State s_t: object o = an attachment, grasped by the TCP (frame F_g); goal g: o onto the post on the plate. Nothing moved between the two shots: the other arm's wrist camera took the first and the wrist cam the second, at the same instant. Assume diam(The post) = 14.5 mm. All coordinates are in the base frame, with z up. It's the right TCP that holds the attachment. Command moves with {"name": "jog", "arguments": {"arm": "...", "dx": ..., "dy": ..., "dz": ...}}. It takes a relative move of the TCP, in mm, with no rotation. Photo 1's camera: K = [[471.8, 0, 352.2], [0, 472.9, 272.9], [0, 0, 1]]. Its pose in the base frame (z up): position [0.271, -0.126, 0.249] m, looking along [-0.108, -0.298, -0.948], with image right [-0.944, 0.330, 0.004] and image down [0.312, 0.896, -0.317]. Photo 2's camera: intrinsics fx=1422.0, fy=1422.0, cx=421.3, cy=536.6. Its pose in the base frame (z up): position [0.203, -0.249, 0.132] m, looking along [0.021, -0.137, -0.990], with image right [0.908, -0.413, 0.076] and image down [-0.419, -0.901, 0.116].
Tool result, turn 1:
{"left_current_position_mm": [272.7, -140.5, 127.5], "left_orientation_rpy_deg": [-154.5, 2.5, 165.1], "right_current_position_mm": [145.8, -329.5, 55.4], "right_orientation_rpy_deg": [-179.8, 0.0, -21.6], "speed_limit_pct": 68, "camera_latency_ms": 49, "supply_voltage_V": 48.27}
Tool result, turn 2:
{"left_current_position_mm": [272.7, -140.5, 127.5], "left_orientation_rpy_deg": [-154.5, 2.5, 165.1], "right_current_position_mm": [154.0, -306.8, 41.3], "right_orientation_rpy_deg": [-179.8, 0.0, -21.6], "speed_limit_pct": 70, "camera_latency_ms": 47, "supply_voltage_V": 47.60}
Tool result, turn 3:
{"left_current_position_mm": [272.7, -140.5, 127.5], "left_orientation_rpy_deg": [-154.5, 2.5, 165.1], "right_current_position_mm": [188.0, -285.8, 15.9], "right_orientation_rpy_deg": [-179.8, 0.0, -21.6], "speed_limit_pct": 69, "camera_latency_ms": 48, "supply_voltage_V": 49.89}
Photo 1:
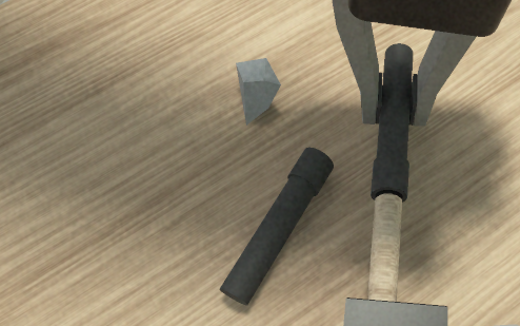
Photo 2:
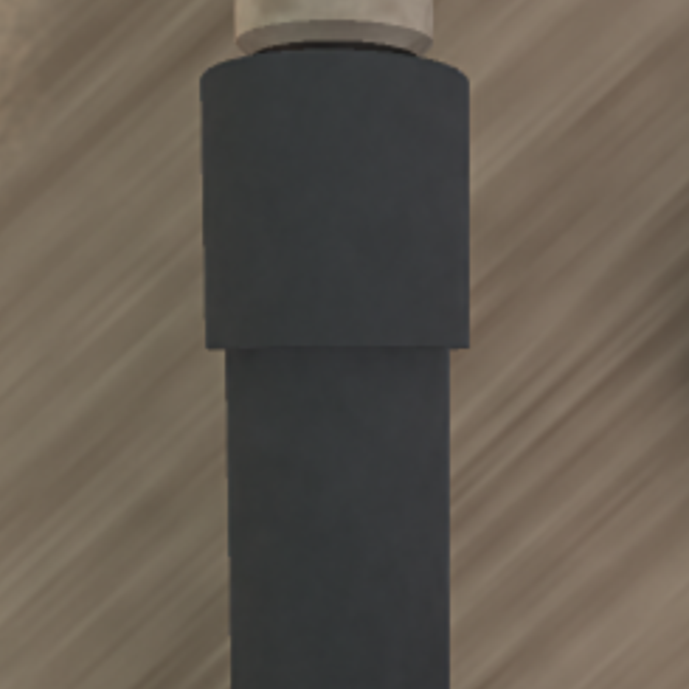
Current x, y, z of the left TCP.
[272.7, -140.5, 127.5]
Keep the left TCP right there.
{"name": "jog", "arguments": {"arm": "left", "dx": 0.0, "dy": 0.0, "dz": 0.0}}
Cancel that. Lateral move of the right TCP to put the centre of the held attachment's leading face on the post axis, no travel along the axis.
{"name": "jog", "arguments": {"arm": "right", "dx": 0.0, "dy": 0.0, "dz": -0.1}}
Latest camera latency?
48 ms
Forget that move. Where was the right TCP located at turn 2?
[154.0, -306.8, 41.3]
